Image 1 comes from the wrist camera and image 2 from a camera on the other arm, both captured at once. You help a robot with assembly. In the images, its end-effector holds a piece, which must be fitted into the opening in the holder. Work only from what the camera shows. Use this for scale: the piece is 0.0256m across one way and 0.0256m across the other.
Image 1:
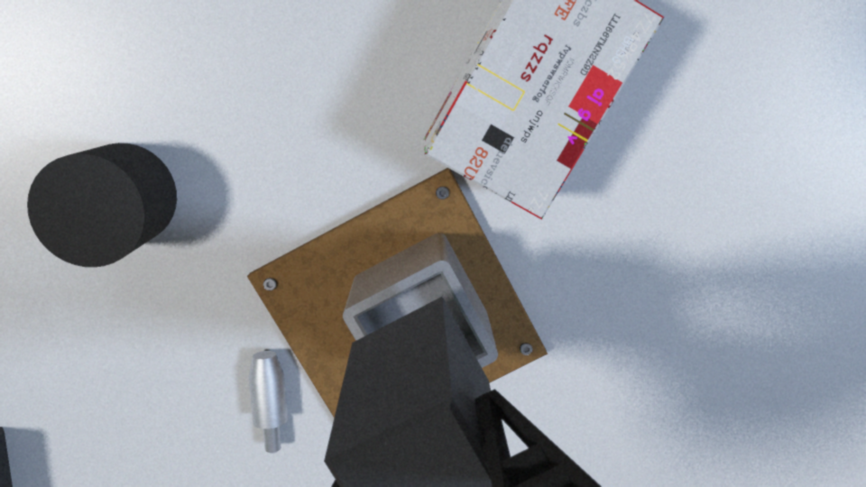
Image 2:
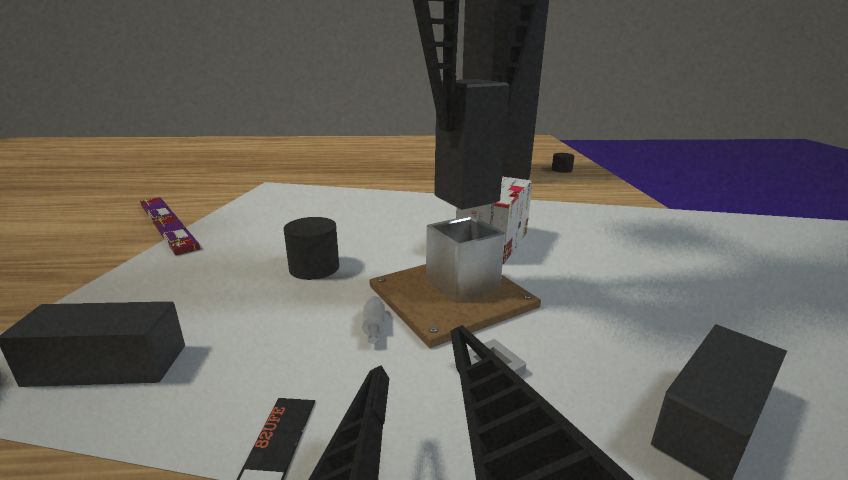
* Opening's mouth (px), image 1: (420, 335)
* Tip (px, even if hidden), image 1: (421, 360)
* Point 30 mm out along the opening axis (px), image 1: (421, 379)
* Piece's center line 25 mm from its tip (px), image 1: (421, 402)
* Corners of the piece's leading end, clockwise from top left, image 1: (359, 342), (439, 301), (482, 377), (402, 416)
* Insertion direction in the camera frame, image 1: [-0.02, -0.23, 0.97]
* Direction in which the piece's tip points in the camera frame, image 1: [-0.02, -0.23, 0.97]
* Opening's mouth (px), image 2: (465, 229)
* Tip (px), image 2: (466, 199)
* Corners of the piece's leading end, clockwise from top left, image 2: (437, 197), (471, 190), (496, 202), (461, 209)
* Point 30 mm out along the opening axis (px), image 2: (467, 177)
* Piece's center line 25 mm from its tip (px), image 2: (468, 154)
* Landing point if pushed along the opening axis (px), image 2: (465, 229)
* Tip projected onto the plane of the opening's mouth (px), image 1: (421, 335)
